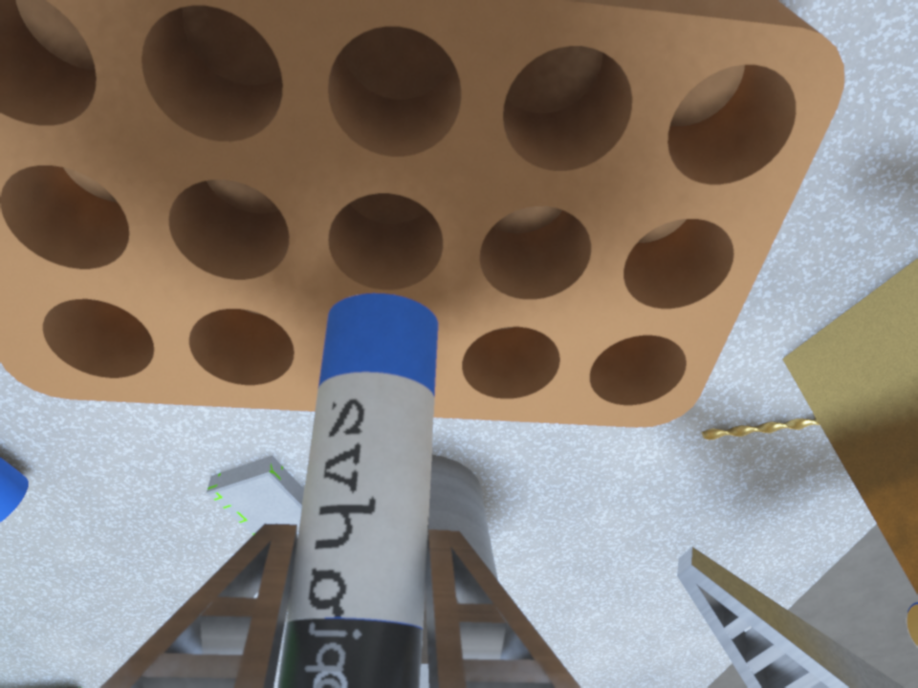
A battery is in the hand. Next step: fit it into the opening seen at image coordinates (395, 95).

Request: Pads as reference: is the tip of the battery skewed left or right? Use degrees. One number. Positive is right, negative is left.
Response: 1
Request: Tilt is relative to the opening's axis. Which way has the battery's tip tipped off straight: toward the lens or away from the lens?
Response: Toward the lens, by 21°.
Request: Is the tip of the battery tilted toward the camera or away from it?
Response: toward
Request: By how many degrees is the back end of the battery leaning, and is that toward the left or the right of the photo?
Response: 2°, toward the left.
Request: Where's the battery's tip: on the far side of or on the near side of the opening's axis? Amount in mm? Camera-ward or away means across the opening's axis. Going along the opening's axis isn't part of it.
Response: Far side, 32.6 mm
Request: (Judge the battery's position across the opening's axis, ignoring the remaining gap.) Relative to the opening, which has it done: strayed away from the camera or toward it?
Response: away
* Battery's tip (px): [383, 320]
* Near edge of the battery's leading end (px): [384, 291]
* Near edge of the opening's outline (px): [399, 26]
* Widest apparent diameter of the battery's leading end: 110 px
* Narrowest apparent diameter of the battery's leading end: 54 px
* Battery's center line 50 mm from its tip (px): [353, 646]
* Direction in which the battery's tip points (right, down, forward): [0.03, -0.88, 0.47]
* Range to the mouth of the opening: 11.5 cm
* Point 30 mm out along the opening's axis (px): [388, 193]
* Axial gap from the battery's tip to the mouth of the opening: 14.3 mm
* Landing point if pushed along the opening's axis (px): [386, 270]
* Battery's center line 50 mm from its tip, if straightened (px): [367, 599]
